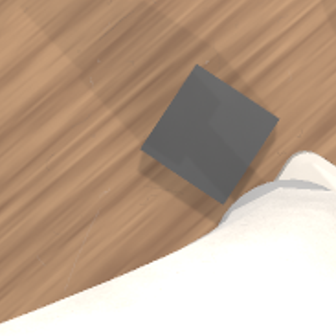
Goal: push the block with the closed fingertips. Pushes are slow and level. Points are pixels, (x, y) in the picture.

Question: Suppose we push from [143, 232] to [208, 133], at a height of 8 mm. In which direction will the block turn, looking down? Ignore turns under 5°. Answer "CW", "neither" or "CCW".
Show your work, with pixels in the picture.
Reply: In the picture, it goes mostly up.
The center of mass is at [210, 133].
The push's line passes through the center of mass.
Pushing up, through the center of mass, slides it with almost no turn.
Answer: neither
